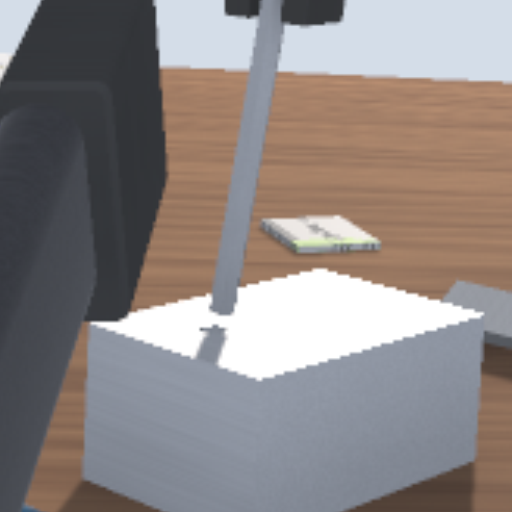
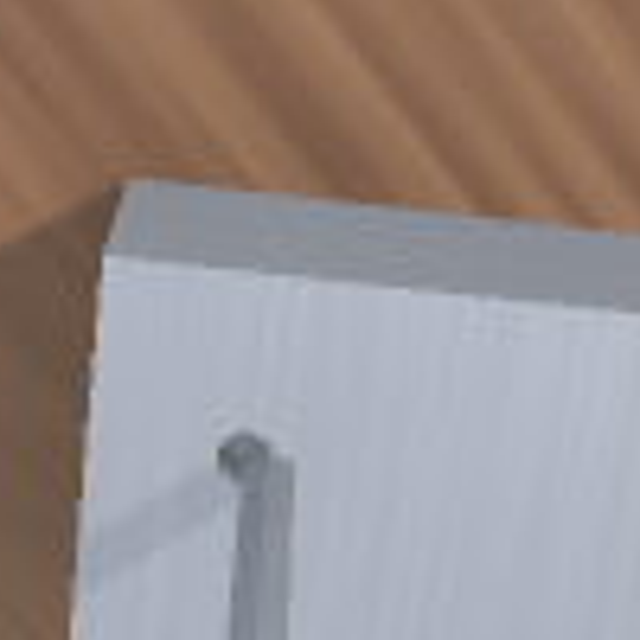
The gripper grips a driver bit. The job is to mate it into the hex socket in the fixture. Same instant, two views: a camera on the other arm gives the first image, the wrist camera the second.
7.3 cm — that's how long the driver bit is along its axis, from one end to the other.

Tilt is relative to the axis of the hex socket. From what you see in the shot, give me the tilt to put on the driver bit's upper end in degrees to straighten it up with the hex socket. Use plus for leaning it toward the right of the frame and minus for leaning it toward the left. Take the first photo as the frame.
-6°
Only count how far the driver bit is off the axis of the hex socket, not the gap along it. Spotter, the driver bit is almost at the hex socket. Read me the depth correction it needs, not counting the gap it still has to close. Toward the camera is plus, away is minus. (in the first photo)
+1.5 mm
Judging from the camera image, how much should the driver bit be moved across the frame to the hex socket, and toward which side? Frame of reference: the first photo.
1.4 mm toward the left
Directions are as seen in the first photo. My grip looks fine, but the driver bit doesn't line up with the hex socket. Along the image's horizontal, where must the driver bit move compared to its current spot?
To the left of it.
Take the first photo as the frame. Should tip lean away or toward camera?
toward
